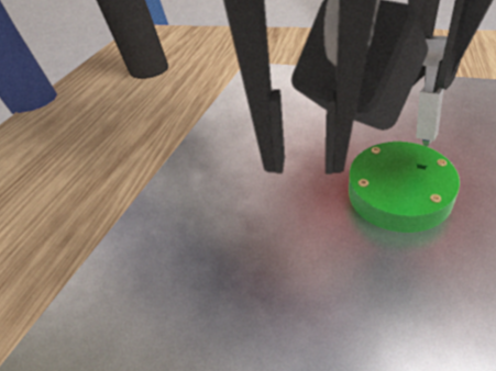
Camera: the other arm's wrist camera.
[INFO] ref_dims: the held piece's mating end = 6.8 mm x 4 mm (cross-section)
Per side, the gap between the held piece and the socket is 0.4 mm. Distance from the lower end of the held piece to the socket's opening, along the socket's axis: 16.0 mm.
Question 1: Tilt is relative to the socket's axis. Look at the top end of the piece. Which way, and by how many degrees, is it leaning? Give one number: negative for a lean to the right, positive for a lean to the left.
+6°
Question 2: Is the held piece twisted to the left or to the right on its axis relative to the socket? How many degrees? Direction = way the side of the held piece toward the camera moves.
Hard to tell from this view: somewhere between 30° left and 11° right. A closer look or another angle would help.
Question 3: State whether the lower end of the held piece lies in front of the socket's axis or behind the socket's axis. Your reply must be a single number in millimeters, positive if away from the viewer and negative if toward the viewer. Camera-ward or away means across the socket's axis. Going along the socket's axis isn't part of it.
+4.3
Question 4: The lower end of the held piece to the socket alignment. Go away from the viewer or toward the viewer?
Toward
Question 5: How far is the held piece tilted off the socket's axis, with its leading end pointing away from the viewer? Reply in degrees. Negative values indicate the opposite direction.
-5
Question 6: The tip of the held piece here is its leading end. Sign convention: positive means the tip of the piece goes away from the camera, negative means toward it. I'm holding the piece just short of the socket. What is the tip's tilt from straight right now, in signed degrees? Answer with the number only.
-5
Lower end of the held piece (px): (426, 145)
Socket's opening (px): (421, 166)
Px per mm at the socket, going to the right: 1.4
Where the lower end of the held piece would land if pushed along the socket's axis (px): (422, 162)
